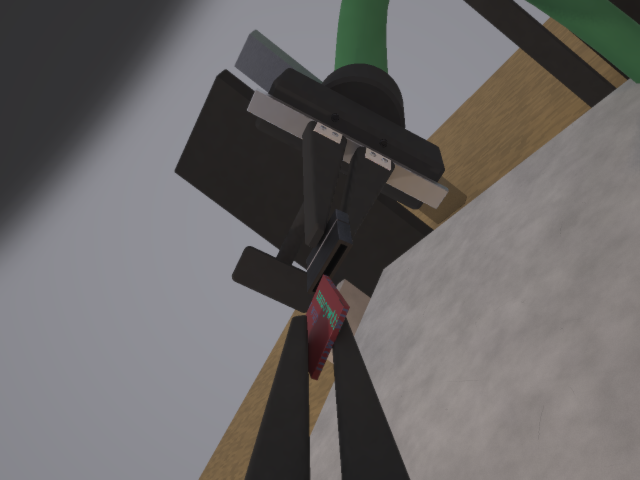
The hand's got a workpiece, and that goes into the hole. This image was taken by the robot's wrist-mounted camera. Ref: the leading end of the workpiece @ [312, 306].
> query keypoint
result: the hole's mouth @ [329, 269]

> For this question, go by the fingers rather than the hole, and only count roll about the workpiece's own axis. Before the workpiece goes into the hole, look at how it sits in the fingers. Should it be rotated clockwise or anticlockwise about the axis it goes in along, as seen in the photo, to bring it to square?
It should be rotated anticlockwise.
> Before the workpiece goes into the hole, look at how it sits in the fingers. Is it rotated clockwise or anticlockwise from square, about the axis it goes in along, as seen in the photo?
It's rotated clockwise from square.
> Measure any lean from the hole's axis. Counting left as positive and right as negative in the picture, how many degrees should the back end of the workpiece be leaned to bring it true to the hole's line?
9°
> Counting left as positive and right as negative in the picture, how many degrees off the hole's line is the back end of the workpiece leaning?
-9°
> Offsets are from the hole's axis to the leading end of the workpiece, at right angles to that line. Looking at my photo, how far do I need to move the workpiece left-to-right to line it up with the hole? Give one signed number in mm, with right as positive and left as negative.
+7.0 mm
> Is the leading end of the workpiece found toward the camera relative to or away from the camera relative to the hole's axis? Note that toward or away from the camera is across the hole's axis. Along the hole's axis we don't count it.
Away
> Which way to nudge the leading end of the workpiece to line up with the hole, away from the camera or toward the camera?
Toward
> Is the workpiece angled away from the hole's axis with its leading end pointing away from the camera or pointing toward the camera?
Away
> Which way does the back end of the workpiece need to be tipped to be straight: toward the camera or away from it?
The back end needs to be tipped away from the camera.
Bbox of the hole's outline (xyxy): [311, 243, 347, 293]
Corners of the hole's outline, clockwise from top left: [340, 243], [347, 246], [318, 293], [311, 291]
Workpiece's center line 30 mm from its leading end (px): [329, 340]
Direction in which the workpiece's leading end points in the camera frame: [-0.17, -0.19, 0.97]
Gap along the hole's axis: 20.0 mm
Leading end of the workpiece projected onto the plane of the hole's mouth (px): [311, 272]
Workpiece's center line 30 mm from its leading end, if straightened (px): [314, 371]
